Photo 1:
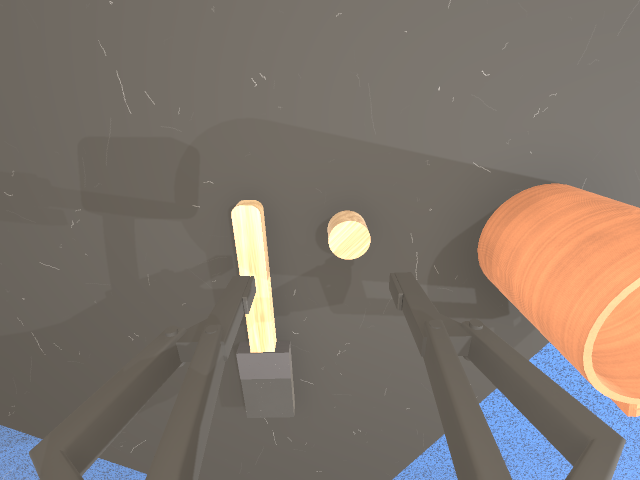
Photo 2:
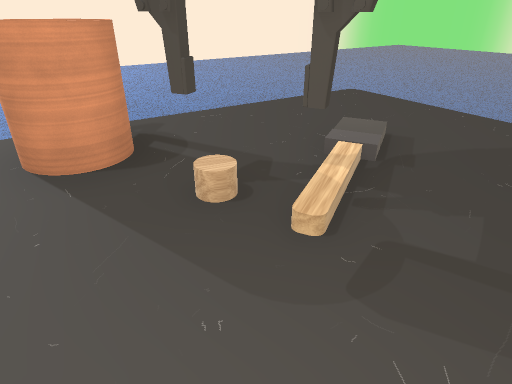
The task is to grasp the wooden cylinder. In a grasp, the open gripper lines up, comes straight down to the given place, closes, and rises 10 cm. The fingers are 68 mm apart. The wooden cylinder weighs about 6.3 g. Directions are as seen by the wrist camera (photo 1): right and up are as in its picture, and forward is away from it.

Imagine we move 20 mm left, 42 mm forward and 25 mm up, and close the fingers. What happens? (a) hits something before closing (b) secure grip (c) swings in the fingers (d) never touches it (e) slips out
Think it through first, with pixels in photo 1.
Open fingertips: (237, 235) and (343, 233)
Their height above the table: 10 mm
Way in: a finger hits the wooden cylinder at (347, 233).
Answer: a

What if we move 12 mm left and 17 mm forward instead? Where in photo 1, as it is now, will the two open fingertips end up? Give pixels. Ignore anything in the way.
(239, 279) and (360, 276)

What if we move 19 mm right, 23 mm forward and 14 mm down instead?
(296, 301) and (413, 298)

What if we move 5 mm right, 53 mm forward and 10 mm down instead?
(279, 287) and (379, 285)
